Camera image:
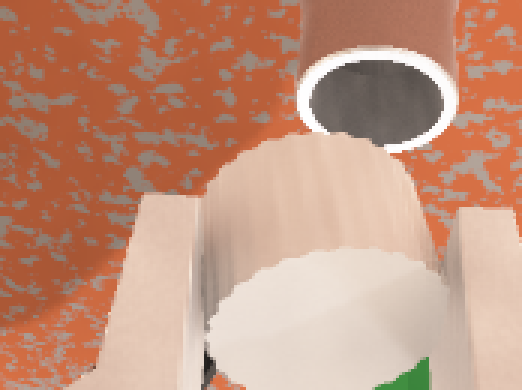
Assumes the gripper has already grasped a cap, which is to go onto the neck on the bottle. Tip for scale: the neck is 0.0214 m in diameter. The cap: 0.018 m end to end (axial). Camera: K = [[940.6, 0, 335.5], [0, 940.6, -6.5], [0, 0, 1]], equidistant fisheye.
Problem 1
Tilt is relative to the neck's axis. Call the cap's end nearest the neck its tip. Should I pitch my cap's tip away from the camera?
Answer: No.
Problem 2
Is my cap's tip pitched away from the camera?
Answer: Yes.
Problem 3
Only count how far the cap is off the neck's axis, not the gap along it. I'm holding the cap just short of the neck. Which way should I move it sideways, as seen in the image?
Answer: Right.
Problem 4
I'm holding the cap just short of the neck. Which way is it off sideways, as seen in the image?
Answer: Left.
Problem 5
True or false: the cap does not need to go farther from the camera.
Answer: True
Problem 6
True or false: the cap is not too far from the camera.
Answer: False
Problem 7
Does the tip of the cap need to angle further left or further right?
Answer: Further right
